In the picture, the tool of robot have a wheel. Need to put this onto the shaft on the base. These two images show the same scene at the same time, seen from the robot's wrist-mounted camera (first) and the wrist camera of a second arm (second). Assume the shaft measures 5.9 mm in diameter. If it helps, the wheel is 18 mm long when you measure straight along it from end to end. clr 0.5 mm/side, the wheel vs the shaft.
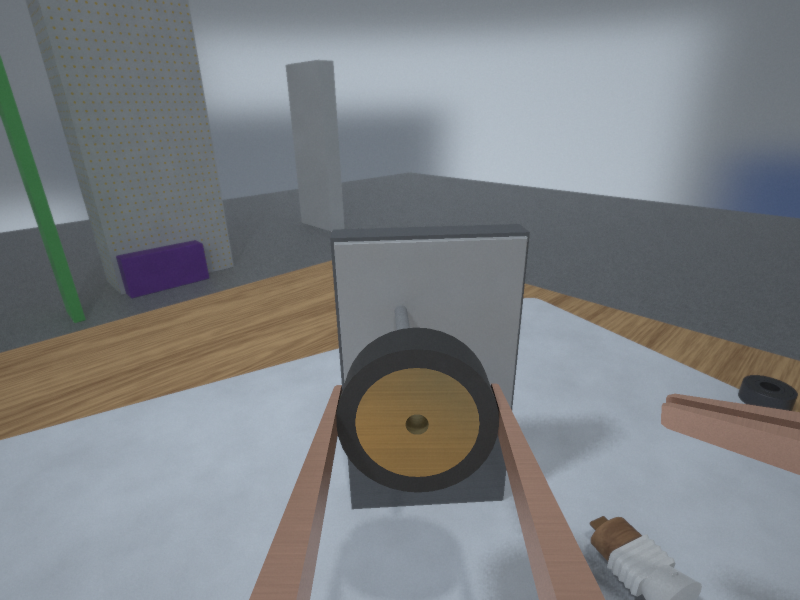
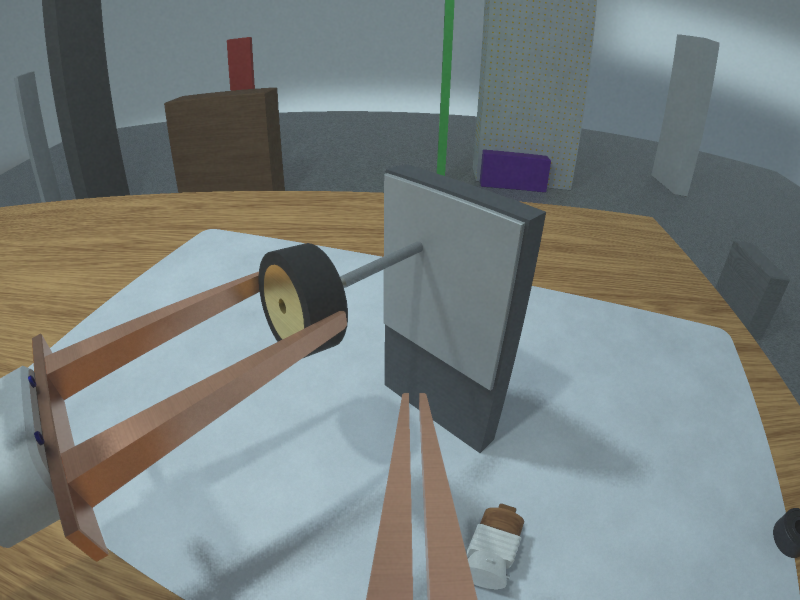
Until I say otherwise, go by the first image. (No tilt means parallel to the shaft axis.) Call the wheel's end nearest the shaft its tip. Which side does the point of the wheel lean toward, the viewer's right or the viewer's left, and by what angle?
The viewer's right, 4°

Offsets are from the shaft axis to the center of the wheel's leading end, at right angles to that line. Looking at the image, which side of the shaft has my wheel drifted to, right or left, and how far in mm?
Right, 1 mm

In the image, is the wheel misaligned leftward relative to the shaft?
No

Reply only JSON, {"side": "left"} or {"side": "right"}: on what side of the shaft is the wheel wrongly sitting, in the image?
{"side": "right"}

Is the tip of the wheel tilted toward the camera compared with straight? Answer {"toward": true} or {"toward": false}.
{"toward": false}

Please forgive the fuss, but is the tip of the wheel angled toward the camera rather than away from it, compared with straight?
No

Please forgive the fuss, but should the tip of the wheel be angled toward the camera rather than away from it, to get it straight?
Yes
